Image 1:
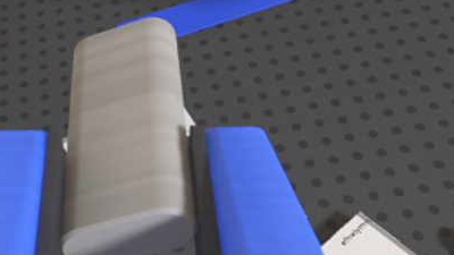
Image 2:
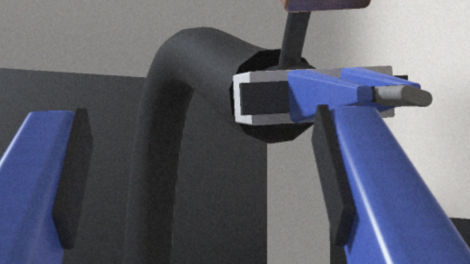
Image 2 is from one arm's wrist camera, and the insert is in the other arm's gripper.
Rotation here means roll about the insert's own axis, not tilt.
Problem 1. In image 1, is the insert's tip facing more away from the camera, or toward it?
away
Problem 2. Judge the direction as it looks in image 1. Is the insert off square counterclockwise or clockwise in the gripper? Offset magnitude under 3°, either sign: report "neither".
counterclockwise
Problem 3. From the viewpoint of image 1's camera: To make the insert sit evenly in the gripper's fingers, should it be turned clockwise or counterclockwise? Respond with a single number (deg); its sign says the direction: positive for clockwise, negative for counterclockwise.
20.2
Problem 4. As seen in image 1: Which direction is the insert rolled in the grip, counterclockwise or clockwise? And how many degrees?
counterclockwise, 20.2°
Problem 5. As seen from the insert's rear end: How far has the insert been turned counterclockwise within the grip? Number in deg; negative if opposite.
20.2
